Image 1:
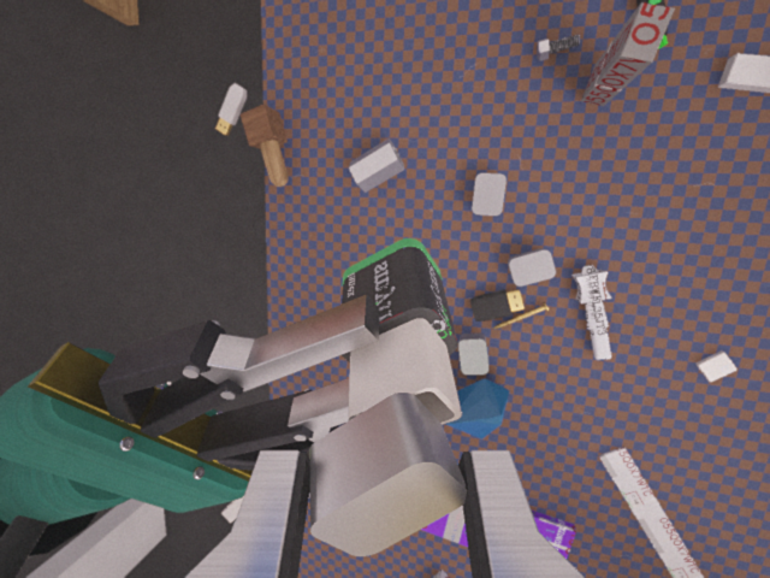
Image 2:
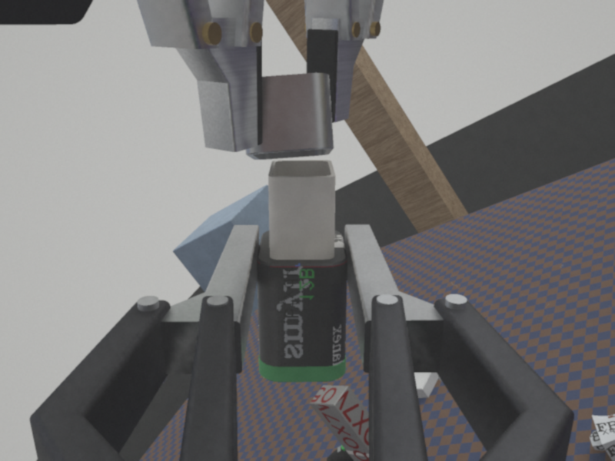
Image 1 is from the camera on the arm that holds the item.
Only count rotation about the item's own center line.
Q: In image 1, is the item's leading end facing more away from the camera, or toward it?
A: Away

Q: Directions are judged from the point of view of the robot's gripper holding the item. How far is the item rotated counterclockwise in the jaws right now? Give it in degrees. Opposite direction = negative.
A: 33

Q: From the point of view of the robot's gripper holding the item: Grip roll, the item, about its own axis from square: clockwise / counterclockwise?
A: Counterclockwise
